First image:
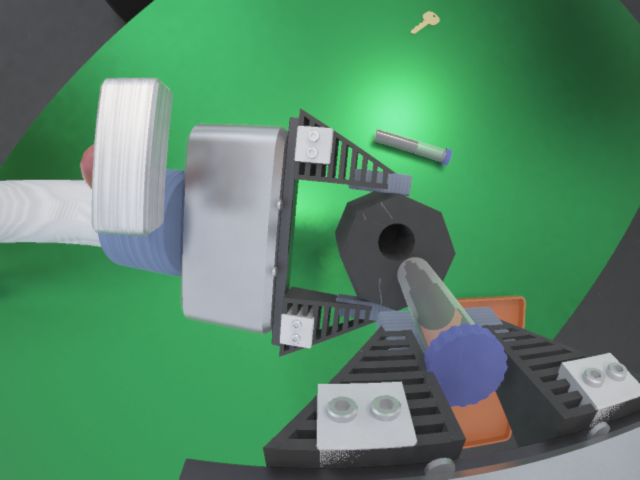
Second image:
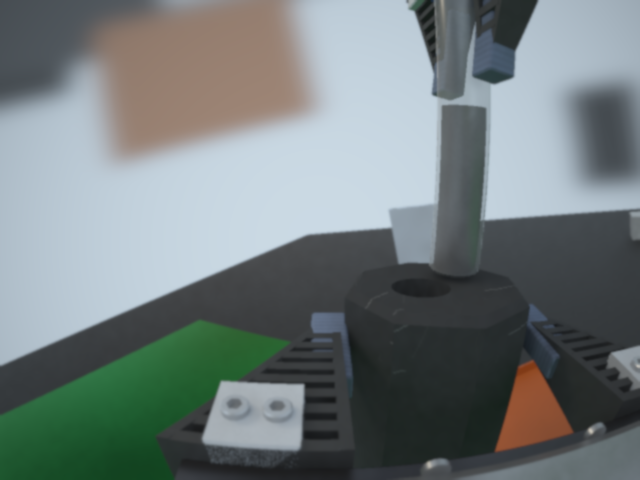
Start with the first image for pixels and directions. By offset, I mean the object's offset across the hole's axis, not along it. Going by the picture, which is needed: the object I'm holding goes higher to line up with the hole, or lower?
higher
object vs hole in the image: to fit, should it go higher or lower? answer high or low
high
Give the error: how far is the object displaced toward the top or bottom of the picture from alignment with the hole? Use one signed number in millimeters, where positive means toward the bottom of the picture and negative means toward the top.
+14.7 mm
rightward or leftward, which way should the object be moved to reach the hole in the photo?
leftward
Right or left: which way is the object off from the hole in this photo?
It's off to the right.
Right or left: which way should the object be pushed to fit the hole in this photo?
It should be pushed to the left.
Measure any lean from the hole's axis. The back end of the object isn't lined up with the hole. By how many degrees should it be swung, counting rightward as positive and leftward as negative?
+6°
